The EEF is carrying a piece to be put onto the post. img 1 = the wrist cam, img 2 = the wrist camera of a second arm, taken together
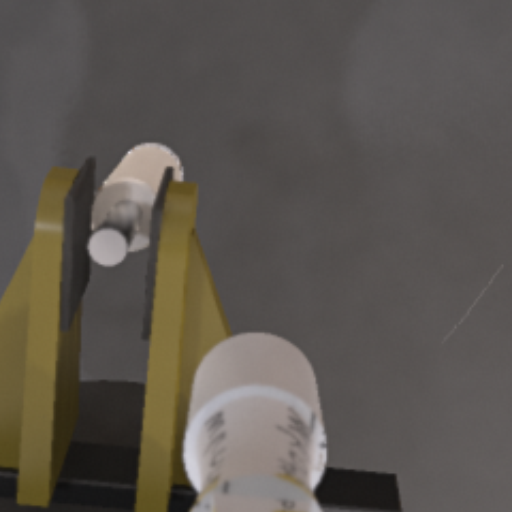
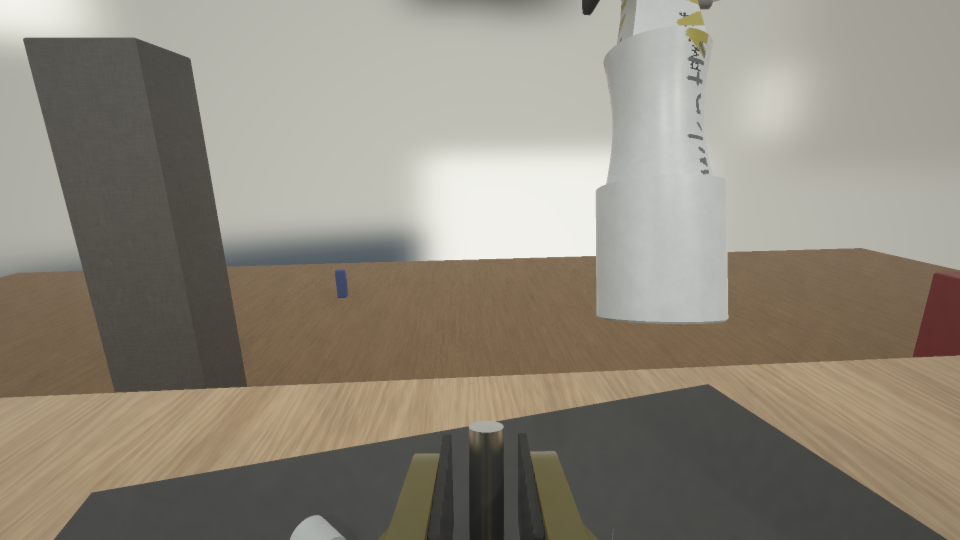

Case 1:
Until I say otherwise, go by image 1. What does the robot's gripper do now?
Shift the piece 26 mm to the left and 10 mm toward the viewer. Then push it straight on.
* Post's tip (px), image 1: (107, 247)
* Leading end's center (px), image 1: (254, 390)
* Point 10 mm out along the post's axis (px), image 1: (97, 264)
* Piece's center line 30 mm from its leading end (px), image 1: (255, 500)
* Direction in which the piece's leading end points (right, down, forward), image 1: [-0.04, -0.20, 0.98]
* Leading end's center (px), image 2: (658, 318)
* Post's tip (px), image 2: (486, 426)
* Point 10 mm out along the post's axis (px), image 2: (486, 368)
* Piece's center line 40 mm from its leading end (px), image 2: (655, 43)
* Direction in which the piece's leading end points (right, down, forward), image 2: [0.00, 1.00, -0.02]
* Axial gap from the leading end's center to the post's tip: 20 mm
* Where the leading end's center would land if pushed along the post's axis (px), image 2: (660, 455)
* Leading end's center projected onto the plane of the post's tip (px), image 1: (254, 341)
